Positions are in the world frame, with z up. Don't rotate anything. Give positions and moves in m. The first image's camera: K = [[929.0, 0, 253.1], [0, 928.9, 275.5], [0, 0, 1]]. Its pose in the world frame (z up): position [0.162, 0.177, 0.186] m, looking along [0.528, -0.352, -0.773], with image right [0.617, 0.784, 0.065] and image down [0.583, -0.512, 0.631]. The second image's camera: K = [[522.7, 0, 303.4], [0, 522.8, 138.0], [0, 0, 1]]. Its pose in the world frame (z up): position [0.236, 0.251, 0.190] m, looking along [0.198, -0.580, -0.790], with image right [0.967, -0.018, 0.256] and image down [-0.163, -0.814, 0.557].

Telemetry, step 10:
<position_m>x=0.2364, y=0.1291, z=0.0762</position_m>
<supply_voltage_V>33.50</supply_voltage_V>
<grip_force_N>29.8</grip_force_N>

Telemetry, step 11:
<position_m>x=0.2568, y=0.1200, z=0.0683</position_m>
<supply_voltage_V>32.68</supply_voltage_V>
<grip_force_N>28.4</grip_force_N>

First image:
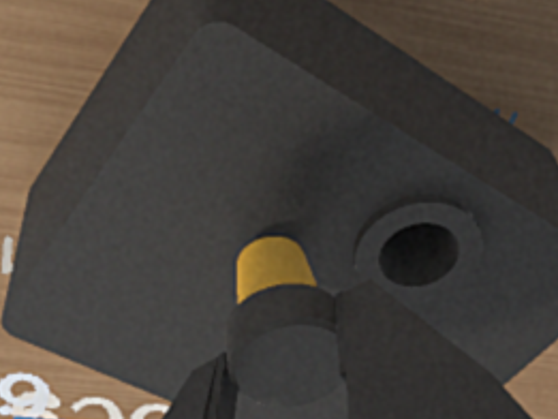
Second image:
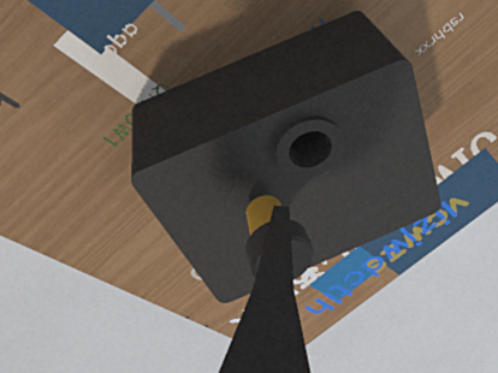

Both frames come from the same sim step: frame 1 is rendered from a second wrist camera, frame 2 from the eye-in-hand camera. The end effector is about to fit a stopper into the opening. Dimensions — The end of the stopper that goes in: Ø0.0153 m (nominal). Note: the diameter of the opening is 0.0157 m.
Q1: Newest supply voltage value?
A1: 32.68 V
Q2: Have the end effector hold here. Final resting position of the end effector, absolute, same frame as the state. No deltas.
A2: x=0.2568, y=0.1200, z=0.0683
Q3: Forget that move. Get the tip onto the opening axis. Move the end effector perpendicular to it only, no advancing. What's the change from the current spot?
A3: x=0.0185, y=0.0219, z=0.0000
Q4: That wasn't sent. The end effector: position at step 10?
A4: x=0.2364, y=0.1291, z=0.0762
